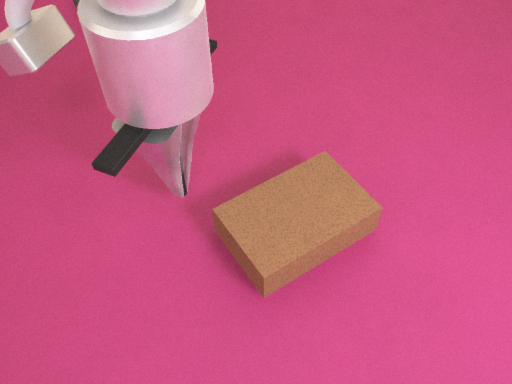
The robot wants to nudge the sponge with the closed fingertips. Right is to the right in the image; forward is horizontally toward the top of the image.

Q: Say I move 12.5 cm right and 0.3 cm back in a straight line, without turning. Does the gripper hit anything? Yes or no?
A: Yes
